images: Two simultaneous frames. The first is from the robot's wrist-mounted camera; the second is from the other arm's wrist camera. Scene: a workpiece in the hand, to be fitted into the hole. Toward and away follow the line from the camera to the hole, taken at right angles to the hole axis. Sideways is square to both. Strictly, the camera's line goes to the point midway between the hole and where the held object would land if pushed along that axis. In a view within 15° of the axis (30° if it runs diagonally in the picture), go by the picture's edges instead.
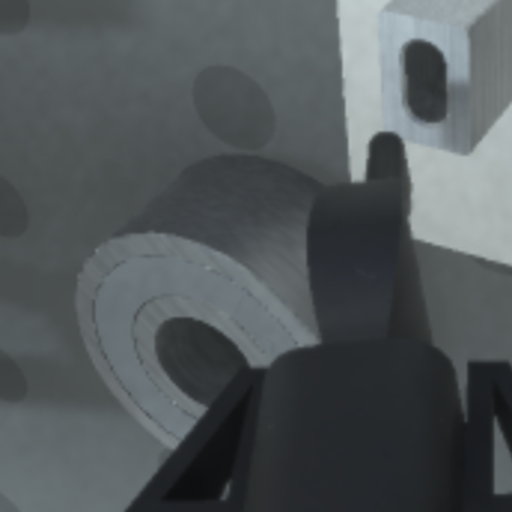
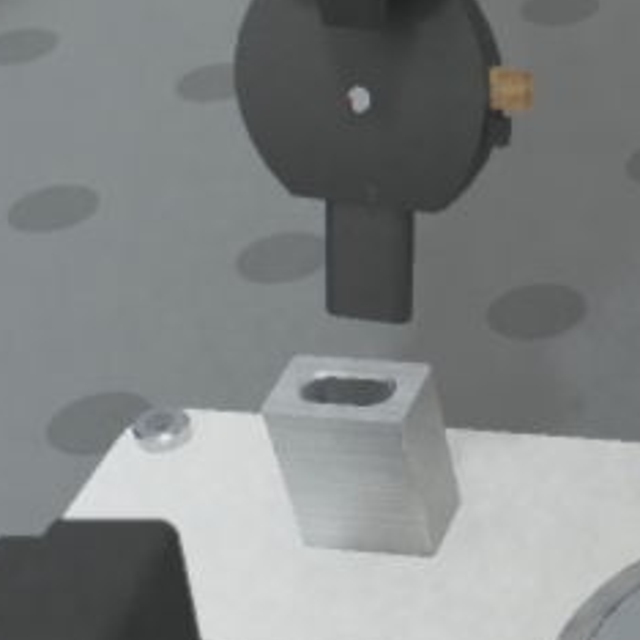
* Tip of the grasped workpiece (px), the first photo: [390, 163]
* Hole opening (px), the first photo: [424, 84]
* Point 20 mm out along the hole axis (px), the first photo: [326, 189]
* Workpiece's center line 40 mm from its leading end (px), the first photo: [362, 490]
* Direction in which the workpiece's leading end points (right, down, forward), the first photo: [-0.02, -0.61, 0.79]
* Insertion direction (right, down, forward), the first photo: [0.40, -0.50, 0.77]
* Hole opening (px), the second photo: [346, 388]
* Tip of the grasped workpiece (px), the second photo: [368, 317]
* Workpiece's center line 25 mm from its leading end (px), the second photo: [372, 46]
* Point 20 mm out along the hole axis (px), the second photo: [298, 211]
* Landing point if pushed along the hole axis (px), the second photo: [387, 389]
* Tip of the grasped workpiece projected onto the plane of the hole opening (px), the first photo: [429, 120]

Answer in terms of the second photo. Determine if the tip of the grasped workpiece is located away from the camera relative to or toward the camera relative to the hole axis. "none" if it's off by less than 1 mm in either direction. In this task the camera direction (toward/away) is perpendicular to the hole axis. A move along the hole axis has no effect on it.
Toward

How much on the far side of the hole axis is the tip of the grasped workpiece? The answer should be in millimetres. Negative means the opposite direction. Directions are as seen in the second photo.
-2

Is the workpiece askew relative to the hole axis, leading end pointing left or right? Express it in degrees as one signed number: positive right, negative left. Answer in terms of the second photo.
-15

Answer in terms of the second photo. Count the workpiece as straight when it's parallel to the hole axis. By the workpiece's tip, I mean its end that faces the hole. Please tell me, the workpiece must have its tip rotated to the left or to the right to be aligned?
To the right.

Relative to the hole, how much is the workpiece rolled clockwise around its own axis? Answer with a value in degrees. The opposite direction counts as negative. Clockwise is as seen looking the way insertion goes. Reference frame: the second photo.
-5

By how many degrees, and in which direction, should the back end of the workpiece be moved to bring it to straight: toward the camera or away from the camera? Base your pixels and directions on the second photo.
20°, toward the camera

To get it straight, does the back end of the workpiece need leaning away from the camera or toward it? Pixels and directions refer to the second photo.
Toward the camera

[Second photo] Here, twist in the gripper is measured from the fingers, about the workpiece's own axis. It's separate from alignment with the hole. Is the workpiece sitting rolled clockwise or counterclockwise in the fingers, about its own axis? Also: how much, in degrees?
Counterclockwise, 5 degrees

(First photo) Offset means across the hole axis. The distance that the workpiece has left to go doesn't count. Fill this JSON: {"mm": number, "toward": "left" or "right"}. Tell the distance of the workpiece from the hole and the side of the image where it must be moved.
{"mm": 3, "toward": "left"}

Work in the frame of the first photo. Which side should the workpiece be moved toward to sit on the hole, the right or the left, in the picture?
left
